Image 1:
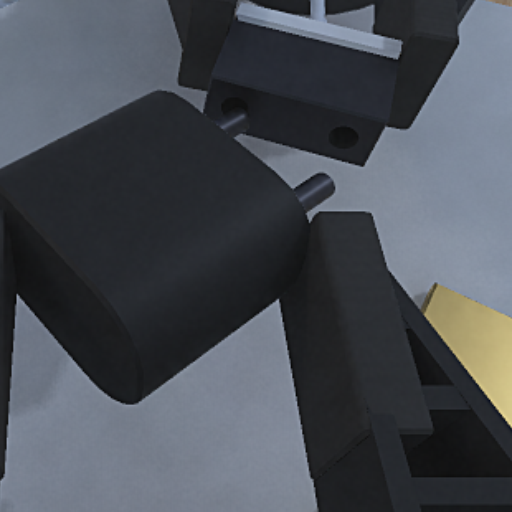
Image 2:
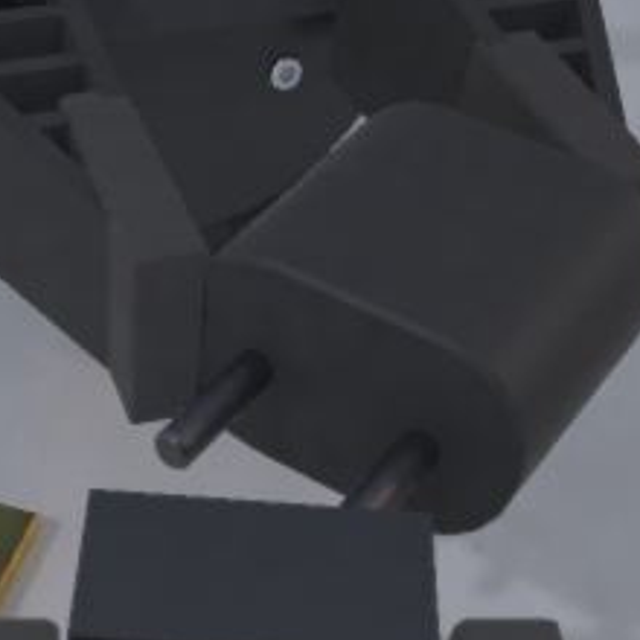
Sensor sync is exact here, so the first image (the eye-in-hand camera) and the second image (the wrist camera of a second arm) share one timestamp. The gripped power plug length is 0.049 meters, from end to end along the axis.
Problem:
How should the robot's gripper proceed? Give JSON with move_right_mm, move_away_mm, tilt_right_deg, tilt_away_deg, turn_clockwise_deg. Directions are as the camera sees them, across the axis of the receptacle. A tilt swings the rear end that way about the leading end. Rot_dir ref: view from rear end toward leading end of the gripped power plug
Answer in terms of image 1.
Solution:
{"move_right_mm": -0.3, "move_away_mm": -0.7, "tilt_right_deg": 31, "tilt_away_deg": 4, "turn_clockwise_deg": 0}

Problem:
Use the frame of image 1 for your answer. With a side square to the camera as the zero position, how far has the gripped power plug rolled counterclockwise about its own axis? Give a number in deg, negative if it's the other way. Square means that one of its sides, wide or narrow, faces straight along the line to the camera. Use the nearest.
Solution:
28.6
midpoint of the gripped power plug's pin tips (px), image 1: (282, 149)
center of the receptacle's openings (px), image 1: (288, 123)
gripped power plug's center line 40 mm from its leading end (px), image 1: (96, 263)
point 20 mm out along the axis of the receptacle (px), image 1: (263, 206)
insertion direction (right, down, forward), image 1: [0.34, -0.79, 0.51]
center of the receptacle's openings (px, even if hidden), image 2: (253, 539)
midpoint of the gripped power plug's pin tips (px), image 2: (250, 497)
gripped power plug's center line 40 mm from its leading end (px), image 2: (455, 277)
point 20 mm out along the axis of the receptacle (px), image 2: (260, 392)
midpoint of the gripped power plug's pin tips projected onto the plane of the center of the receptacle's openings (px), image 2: (248, 544)
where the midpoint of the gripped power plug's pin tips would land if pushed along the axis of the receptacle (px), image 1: (289, 126)

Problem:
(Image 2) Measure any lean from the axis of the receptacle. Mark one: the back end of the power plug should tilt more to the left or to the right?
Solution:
left

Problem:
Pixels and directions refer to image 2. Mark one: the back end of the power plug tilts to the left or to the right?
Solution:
right
